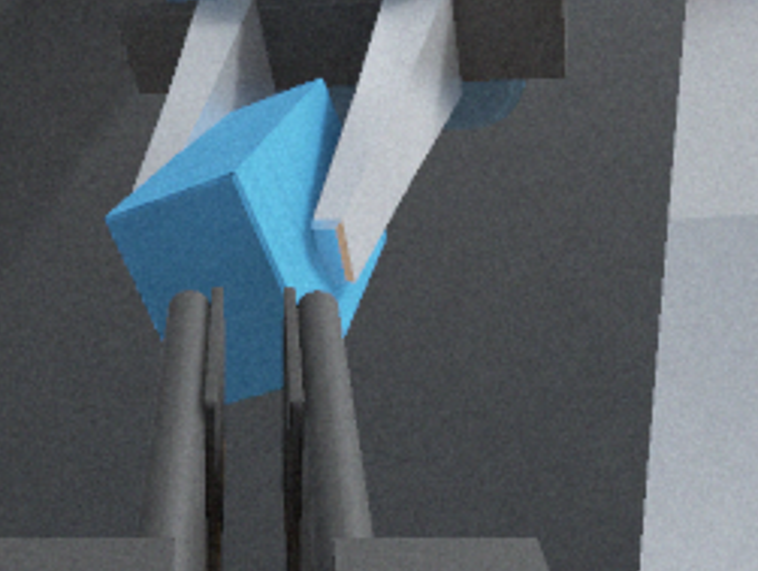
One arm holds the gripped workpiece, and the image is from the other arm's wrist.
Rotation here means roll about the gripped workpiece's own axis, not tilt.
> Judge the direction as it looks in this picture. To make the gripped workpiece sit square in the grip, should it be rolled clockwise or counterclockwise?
Clockwise
